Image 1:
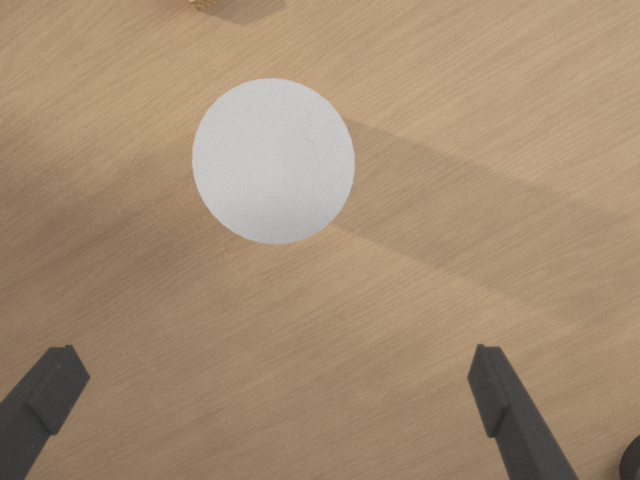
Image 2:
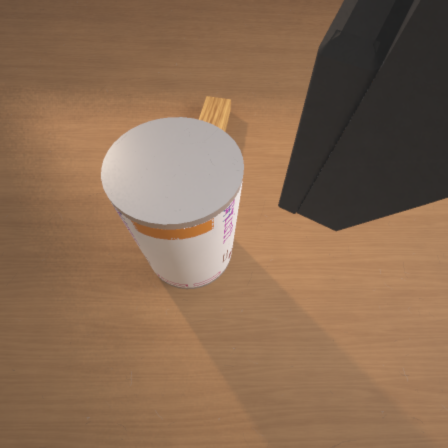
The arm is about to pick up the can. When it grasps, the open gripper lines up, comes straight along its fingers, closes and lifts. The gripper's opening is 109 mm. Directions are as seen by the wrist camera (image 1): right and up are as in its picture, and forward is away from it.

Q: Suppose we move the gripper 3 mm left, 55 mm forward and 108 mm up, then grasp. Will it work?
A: No

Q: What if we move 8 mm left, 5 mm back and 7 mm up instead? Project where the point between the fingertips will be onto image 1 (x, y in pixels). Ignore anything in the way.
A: (240, 341)

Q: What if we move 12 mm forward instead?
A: (279, 348)

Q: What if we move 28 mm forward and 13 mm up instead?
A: (284, 297)

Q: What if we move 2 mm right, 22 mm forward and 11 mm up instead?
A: (289, 307)

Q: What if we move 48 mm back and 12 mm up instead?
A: (238, 381)

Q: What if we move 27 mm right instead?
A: (371, 360)

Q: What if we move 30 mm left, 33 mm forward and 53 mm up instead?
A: (203, 188)

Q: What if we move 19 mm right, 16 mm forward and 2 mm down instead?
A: (339, 352)
